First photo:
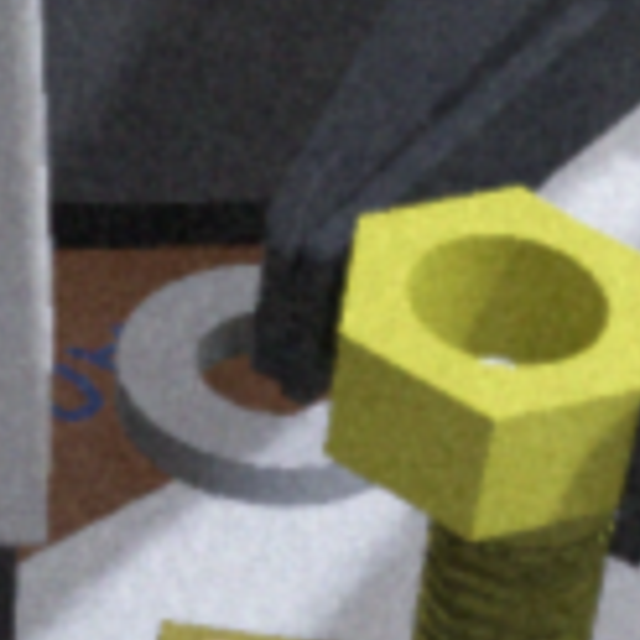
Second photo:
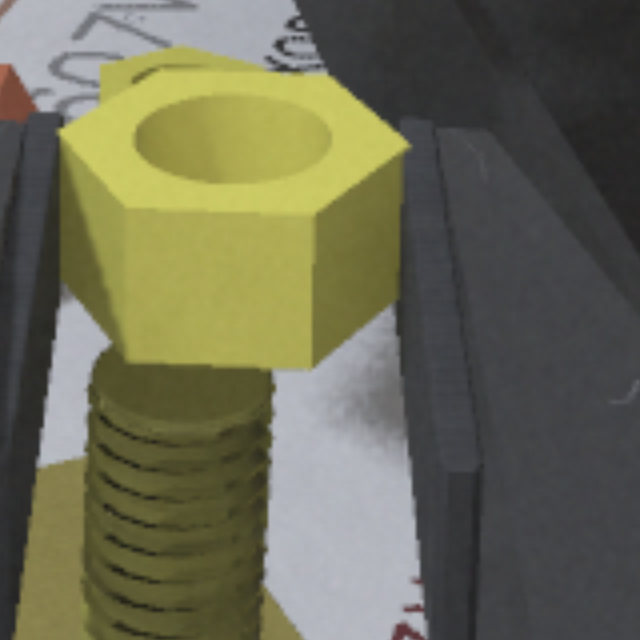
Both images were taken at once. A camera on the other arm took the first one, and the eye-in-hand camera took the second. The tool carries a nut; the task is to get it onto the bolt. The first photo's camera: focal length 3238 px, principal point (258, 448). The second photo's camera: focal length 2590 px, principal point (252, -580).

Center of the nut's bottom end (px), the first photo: (483, 423)
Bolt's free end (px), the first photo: (526, 489)
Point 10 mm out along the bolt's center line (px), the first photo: (547, 367)
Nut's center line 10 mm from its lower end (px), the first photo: (507, 301)
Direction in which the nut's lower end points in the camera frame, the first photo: [-0.10, 0.73, 0.67]
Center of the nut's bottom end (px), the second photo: (232, 287)
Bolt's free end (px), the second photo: (181, 372)
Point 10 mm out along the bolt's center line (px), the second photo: (188, 227)
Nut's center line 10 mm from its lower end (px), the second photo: (232, 140)
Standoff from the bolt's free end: 5 mm
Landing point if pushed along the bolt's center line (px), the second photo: (229, 359)
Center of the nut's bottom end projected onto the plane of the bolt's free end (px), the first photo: (473, 484)
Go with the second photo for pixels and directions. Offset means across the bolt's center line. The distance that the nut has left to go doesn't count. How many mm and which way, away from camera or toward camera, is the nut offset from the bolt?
2 mm away from the camera.
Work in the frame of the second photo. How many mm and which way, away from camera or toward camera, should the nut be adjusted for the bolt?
2 mm toward the camera.
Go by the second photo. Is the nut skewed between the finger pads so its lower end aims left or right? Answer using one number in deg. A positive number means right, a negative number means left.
1
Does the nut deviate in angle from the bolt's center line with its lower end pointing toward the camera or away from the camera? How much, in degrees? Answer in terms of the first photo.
2° away
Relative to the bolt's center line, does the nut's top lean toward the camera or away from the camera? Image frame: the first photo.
Toward
